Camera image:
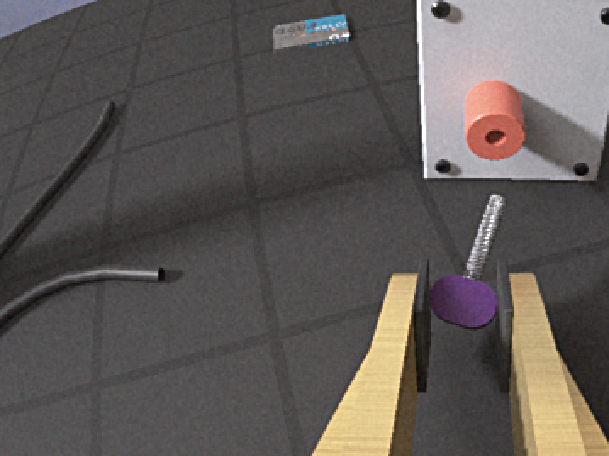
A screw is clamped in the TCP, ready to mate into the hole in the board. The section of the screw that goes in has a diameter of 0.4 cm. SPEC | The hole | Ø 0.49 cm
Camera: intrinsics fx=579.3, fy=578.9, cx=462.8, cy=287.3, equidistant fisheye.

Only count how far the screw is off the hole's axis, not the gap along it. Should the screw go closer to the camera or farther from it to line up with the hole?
Closer
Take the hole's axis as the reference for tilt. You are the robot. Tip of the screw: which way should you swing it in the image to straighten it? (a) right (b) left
b
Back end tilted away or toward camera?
away
